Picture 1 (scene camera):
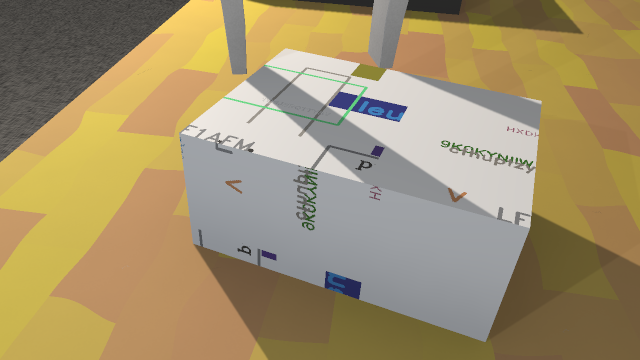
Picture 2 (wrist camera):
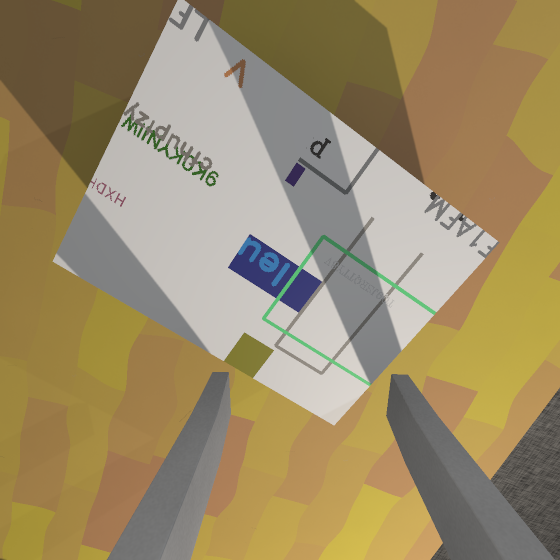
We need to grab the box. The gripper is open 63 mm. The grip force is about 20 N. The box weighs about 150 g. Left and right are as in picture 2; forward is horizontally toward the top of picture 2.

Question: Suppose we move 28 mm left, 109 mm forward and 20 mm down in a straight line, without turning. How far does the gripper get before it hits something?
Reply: About 7 mm
